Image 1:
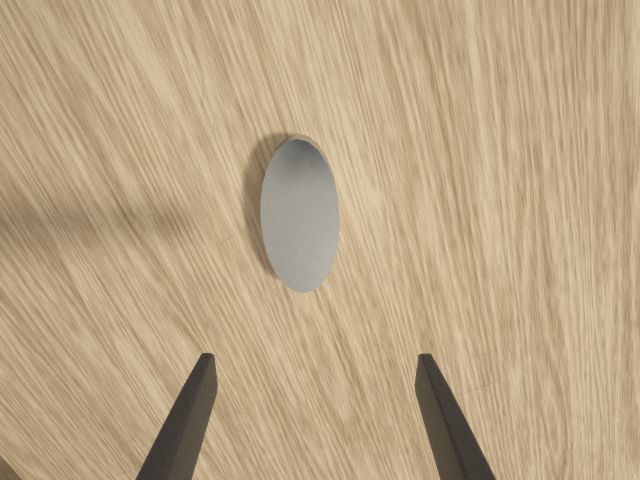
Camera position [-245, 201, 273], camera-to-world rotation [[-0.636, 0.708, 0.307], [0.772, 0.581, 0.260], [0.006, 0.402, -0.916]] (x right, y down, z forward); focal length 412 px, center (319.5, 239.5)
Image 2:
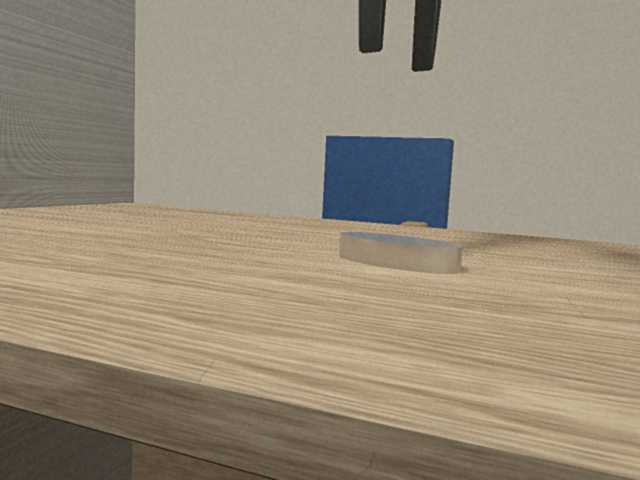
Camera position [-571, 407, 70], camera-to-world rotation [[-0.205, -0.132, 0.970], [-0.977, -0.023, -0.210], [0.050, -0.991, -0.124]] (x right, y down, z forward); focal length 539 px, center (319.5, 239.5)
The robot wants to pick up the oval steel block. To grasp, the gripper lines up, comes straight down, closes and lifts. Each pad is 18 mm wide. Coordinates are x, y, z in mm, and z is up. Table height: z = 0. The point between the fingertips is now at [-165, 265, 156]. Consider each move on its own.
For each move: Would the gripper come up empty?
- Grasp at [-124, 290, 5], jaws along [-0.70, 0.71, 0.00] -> Yes.
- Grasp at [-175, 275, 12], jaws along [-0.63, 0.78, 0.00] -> Yes.
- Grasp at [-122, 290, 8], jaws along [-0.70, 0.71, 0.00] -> Yes.
